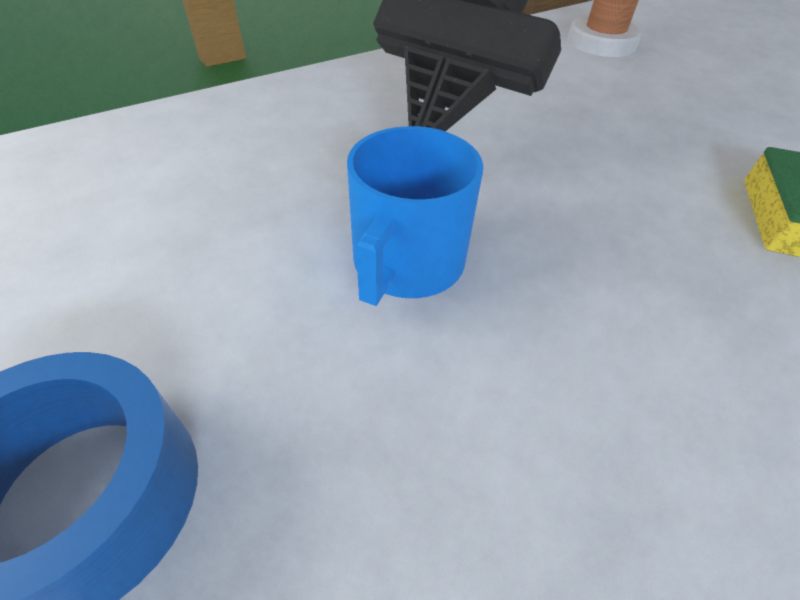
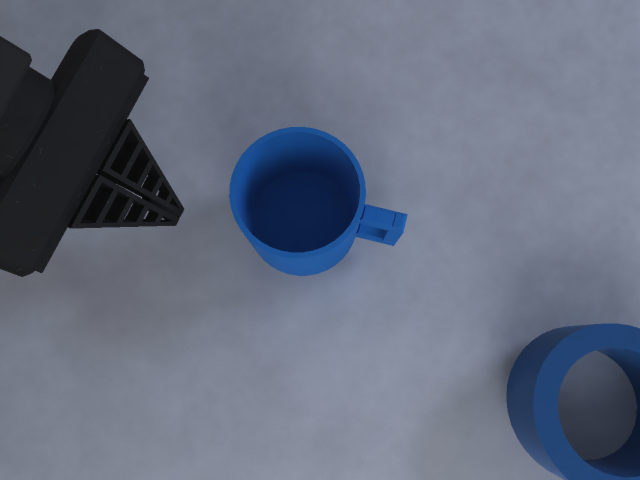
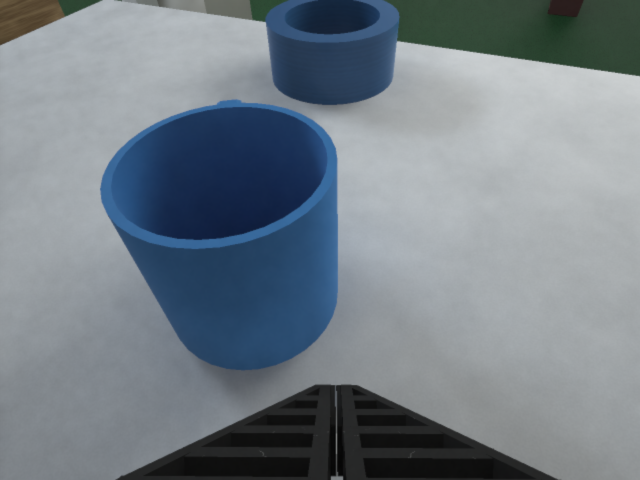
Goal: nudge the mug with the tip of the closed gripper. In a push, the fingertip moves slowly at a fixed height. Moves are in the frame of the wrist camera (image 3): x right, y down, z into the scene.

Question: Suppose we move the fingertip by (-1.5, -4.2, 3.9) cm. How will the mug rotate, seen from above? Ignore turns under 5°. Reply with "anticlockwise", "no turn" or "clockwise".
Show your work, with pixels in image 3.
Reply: The push goes from (336, 405) to (293, 258).
In image 3, it goes mostly up.
The center of mass is at (243, 238). Projected to the push's height, it's at (239, 220).
The push's line passes right of the center of mass.
Pushing up, right of the center of mass, turns it counterclockwise.
Answer: anticlockwise

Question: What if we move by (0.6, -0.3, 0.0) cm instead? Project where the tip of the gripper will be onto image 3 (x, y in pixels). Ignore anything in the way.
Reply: (354, 396)

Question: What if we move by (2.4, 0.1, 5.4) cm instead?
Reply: (386, 357)

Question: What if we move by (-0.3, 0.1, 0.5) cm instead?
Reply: (325, 400)

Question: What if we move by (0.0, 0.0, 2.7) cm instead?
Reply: (333, 375)
